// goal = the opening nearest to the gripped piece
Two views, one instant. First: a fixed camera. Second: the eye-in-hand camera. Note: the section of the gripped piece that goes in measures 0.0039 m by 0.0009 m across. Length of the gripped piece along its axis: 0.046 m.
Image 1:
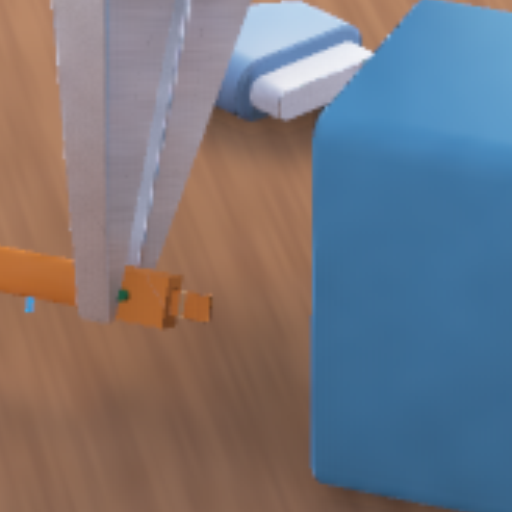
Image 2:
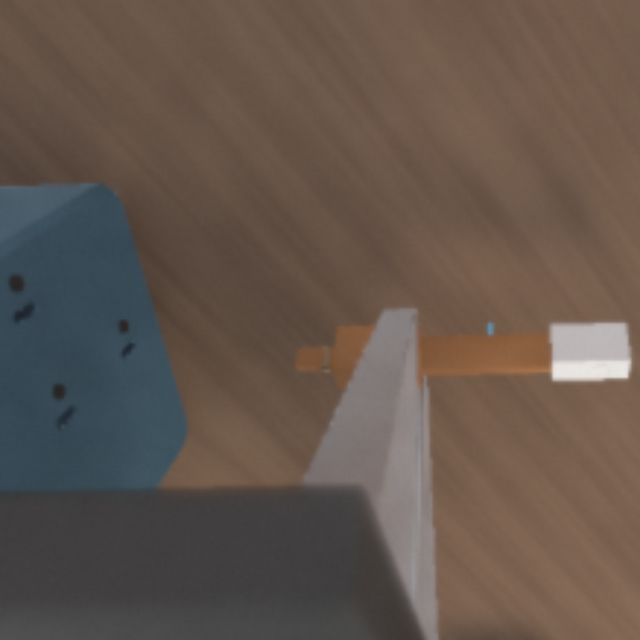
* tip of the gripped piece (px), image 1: x=210, y=309
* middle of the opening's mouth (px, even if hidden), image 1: x=364, y=352
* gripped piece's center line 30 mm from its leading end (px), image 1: x=14, y=271
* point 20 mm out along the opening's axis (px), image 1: x=231, y=326
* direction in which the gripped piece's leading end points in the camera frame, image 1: [0.96, 0.19, -0.21]
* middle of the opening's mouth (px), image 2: x=129, y=348
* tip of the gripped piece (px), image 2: x=297, y=359
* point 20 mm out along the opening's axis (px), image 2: x=269, y=345
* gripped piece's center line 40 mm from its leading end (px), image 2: x=583, y=351
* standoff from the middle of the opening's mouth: 23.9 mm
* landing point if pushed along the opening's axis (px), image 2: x=130, y=363
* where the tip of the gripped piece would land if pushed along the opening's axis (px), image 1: x=369, y=340

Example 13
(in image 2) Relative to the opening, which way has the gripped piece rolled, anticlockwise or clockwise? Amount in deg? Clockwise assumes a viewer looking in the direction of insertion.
Unclear from this view: probably between 17 degrees clockwise and 30 degrees anticlockwise. A closer look or another angle would help.

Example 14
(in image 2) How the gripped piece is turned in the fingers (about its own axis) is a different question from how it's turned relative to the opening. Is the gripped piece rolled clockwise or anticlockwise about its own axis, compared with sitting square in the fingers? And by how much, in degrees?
Can't tell exactly from this view: probably between 36 degrees clockwise and 11 degrees anticlockwise. A closer look or another angle would help.

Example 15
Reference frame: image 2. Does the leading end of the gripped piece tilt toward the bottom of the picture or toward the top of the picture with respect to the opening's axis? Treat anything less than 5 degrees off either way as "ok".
ok
